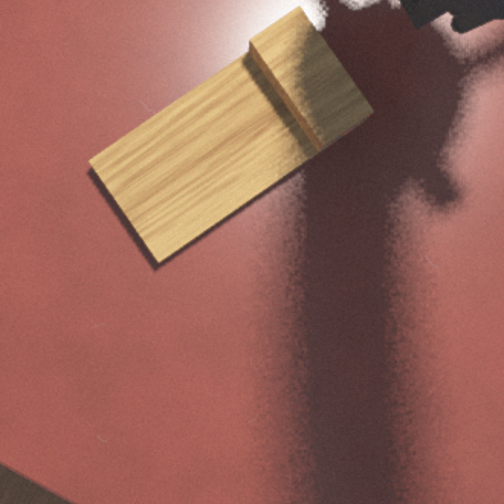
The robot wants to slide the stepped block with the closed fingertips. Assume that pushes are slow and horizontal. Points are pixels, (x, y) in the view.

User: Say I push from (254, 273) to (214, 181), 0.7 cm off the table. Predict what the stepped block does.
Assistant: It slides, and turns clockwise by about 20° (seen from above).
